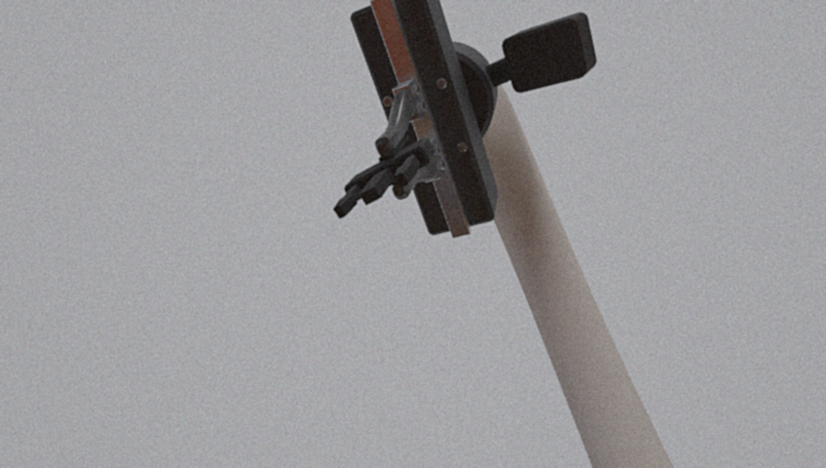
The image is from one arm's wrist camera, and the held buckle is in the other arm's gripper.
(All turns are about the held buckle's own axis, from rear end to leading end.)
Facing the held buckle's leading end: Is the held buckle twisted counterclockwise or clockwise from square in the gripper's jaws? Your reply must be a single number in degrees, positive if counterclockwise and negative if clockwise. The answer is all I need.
+11
